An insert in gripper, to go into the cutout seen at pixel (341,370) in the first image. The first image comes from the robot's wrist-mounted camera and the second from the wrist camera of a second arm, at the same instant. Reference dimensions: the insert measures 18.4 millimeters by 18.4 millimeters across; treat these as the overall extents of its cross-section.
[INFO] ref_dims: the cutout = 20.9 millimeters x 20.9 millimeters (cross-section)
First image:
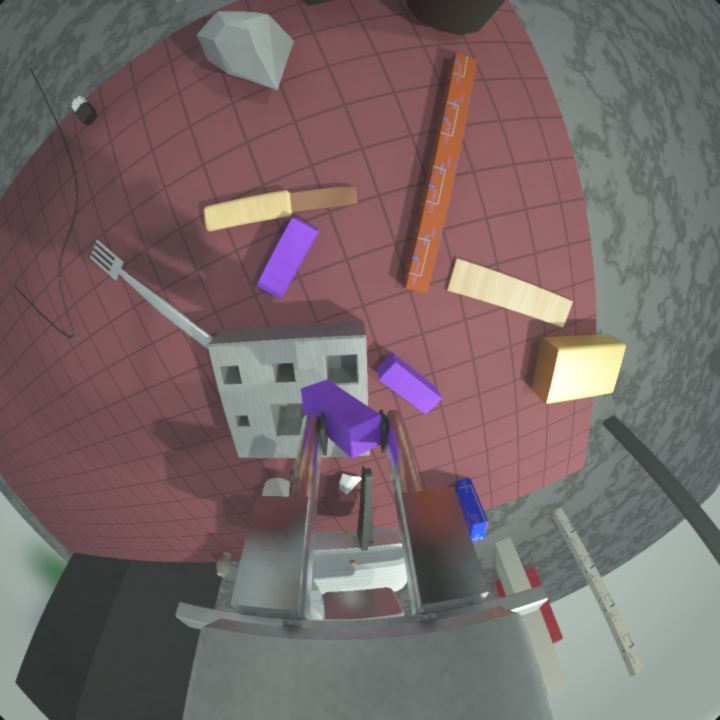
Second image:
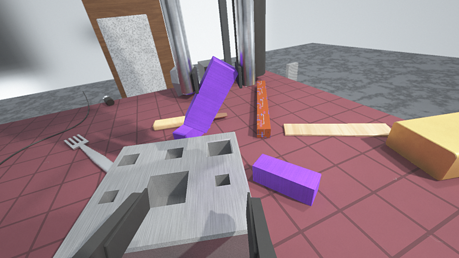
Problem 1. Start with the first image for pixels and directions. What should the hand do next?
Tilt the insert's back end 33 degrees to the left and 8 degrees further from the camera, pivoting on its tip. Move the insert 15.0 mm to the right and 5.6 mm nearer to the camera. Then guide it straight in.
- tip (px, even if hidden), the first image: (315, 396)
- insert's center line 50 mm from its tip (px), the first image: (365, 436)
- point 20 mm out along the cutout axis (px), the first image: (341, 384)
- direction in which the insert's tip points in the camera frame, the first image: [-0.59, -0.30, 0.75]
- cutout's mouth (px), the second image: (219, 147)
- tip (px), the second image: (195, 123)
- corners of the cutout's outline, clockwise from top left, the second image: (207, 142), (229, 139), (232, 152), (207, 156)
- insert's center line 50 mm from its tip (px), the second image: (224, 65)
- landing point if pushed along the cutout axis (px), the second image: (201, 151)
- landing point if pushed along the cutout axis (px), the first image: (318, 375)

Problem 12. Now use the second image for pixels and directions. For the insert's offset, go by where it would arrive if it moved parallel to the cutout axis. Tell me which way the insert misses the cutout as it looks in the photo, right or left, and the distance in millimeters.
Left, 15.9 millimeters

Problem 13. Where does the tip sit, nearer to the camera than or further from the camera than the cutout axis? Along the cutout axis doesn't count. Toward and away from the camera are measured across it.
nearer

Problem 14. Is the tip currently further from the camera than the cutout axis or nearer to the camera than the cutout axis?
nearer
